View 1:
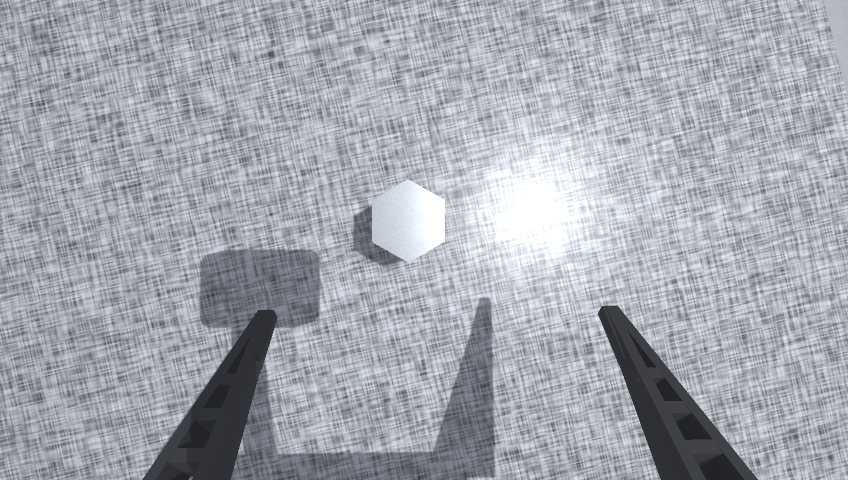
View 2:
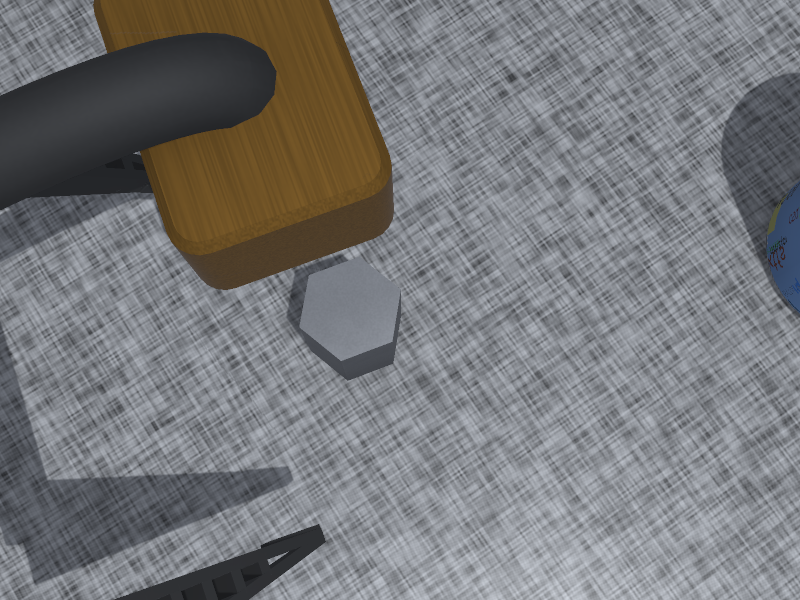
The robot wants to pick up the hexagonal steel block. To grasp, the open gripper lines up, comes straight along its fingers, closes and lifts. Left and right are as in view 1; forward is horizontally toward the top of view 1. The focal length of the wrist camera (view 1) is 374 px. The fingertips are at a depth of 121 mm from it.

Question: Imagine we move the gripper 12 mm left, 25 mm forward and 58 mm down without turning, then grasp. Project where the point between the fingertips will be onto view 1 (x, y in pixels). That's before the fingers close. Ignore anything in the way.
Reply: (407, 236)

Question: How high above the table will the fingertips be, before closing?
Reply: 24 mm

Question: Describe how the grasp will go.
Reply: It's held firmly, and lifts cleanly.
